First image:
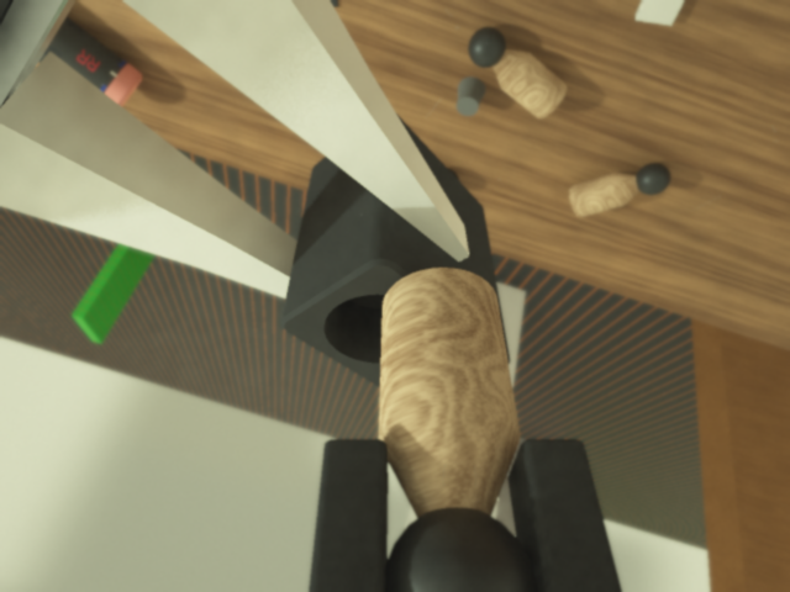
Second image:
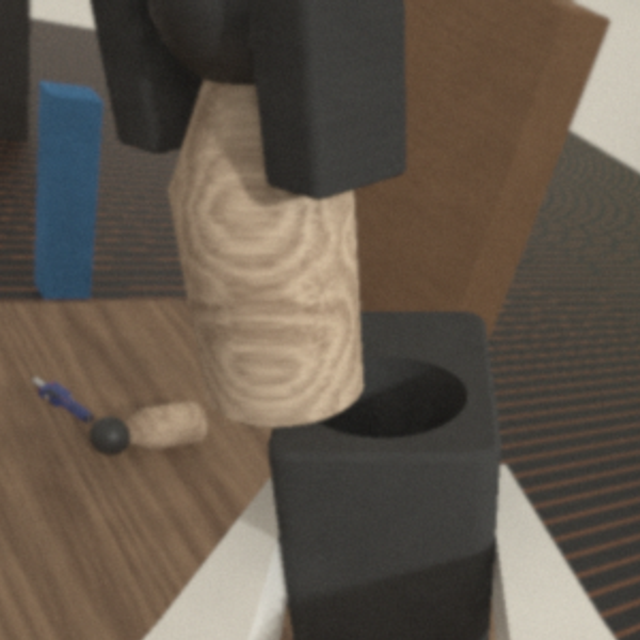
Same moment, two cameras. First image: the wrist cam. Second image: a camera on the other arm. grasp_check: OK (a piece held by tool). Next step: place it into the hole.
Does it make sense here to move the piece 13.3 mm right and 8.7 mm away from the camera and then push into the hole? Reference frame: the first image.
Not yet. That move goes the wrong way. Shift the piece 13.3 mm left and 8.7 mm away from the camera. Then slide it straight in.
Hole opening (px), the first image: [379, 331]
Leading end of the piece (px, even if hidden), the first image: [439, 306]
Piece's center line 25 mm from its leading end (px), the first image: [446, 410]
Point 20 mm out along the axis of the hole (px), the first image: [377, 409]
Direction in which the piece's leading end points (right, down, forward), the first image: [0.01, -0.74, 0.67]
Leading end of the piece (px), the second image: [285, 388]
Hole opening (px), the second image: [385, 394]
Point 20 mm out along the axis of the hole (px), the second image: [381, 269]
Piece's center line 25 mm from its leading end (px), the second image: [267, 228]
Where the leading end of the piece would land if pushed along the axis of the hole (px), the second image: [285, 389]
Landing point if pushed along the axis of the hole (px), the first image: [439, 306]
